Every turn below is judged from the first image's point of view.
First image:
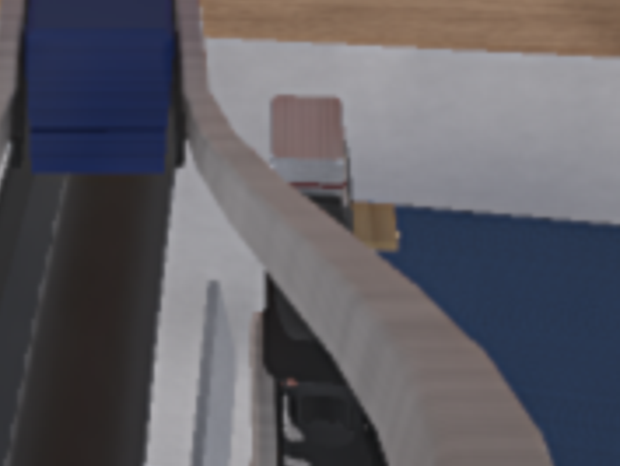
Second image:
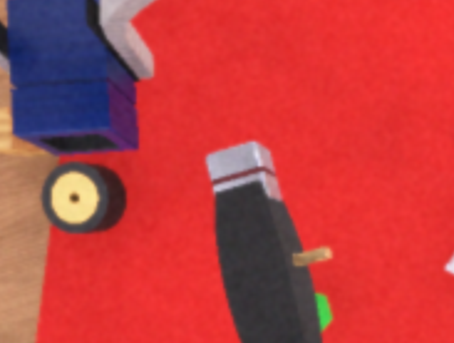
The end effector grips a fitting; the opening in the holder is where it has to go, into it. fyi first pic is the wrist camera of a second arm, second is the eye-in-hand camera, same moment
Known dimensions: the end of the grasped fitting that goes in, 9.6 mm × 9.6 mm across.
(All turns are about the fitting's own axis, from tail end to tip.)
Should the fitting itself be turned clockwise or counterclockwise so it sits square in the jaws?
Counterclockwise

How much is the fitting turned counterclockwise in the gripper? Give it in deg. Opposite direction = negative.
-11
